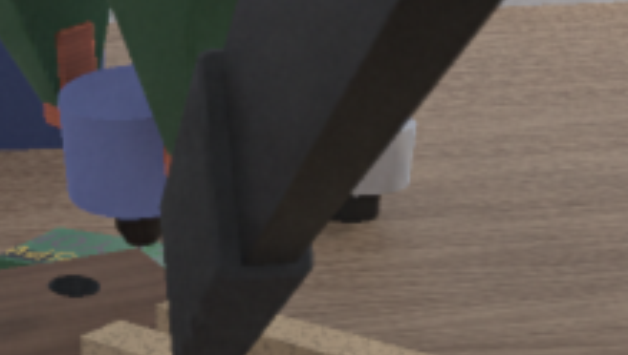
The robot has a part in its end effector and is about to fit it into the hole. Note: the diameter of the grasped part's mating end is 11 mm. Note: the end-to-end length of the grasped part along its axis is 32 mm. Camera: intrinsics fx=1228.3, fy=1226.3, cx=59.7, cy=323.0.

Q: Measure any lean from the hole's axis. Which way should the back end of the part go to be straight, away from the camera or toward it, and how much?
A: Away from the camera, 6 degrees.
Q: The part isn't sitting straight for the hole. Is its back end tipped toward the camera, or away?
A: Toward
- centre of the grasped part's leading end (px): [142, 238]
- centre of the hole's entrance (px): [74, 285]
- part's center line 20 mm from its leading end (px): [136, 148]
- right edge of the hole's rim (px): [100, 287]
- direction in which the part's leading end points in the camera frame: [0.10, 0.85, 0.52]
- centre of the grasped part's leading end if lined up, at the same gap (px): [76, 235]
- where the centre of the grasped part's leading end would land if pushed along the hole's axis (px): [139, 289]
